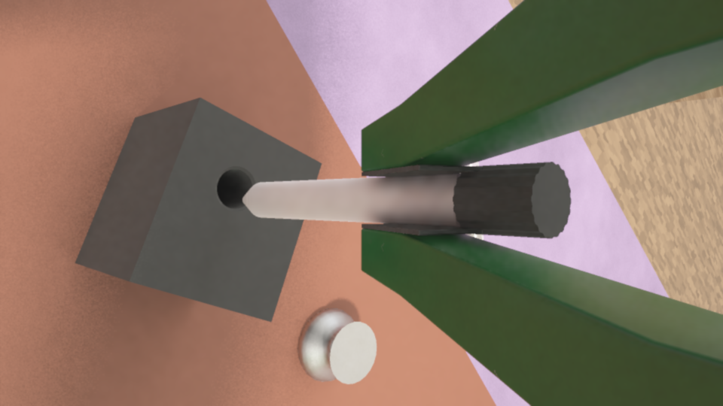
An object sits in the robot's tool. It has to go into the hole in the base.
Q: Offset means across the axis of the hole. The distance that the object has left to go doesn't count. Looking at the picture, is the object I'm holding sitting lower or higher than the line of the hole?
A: lower
